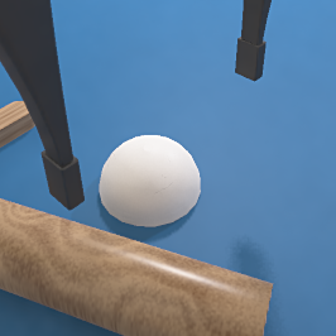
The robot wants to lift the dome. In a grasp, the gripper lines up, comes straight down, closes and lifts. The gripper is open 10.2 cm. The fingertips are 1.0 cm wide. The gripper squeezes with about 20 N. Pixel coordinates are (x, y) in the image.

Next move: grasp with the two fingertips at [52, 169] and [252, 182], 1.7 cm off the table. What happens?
It slips out of the fingers as they lift.
